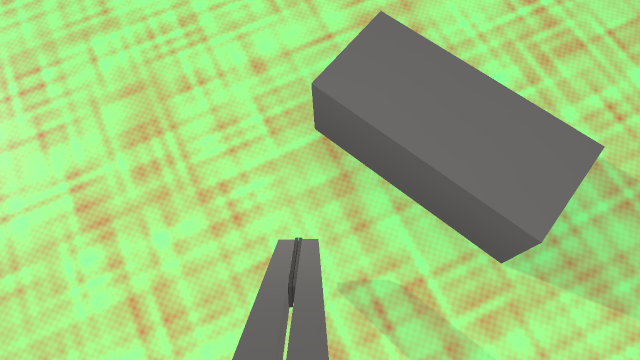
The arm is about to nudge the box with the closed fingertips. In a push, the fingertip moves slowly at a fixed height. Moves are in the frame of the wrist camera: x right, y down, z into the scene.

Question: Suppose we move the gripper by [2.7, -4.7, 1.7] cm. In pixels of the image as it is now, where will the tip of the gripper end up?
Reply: [378, 107]

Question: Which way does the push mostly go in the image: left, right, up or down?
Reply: up

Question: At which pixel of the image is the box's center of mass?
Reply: [440, 136]

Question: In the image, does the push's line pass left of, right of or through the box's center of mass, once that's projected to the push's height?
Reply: Left of it

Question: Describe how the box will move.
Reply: It slides, and turns clockwise by about 25° (seen from above).
